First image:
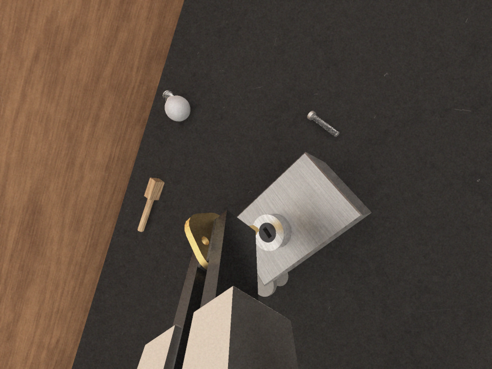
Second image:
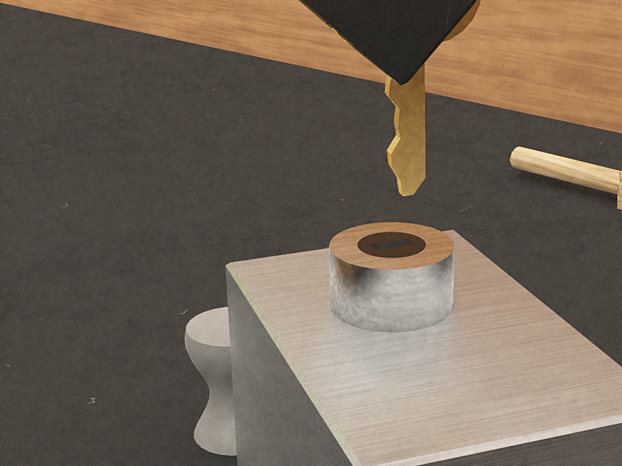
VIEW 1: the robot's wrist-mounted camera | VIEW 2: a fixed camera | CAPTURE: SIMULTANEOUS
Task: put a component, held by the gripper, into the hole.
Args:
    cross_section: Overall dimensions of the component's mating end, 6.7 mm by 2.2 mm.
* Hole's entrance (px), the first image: (267, 232)
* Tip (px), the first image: (257, 230)
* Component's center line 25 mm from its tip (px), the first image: (234, 235)
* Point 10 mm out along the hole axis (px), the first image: (259, 234)
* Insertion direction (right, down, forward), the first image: [0.55, 0.09, 0.83]
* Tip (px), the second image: (406, 193)
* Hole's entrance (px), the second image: (391, 244)
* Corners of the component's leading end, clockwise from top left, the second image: (398, 191), (409, 190), (413, 194), (402, 196)
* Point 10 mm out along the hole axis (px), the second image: (391, 193)
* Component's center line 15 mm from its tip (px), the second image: (404, 114)
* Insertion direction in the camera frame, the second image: [0.03, 0.93, 0.37]
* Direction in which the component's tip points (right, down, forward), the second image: [0.05, 0.91, 0.41]
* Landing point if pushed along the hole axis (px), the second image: (405, 243)
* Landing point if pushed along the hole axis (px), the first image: (265, 228)
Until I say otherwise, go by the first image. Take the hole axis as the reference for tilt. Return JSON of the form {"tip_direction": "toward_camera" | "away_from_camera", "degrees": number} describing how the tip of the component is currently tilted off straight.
{"tip_direction": "away_from_camera", "degrees": 2.5}
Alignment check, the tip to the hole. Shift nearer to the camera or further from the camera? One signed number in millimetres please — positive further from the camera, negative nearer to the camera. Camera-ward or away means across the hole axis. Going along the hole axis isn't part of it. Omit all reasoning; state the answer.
-0.9
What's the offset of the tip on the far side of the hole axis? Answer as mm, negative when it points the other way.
0.9
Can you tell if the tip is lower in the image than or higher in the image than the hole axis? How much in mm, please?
2.6 mm higher
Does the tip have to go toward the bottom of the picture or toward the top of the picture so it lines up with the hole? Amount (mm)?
2.6 mm down
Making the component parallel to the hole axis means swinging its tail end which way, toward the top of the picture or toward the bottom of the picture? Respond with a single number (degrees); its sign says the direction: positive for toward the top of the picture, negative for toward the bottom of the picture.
1.0
